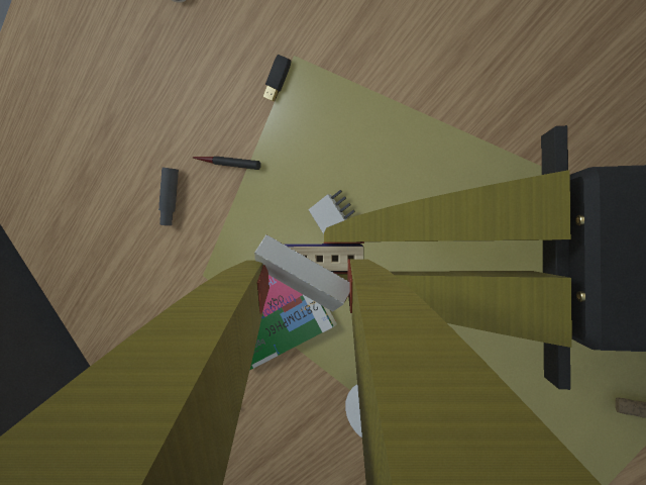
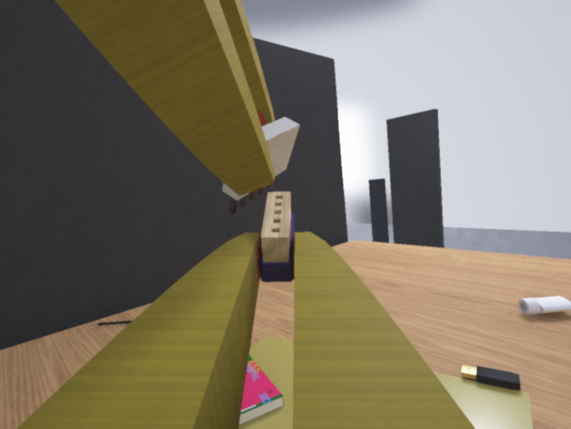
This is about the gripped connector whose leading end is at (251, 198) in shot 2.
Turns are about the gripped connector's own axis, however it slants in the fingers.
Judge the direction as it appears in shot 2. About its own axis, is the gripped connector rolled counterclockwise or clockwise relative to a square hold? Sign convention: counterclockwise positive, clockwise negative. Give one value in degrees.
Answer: -29

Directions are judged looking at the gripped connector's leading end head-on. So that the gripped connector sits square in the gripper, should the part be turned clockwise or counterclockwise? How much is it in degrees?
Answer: Clockwise, 29°

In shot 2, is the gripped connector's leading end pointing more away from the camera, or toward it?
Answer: Away

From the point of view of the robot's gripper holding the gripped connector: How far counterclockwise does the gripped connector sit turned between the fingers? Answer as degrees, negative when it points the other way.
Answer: -29
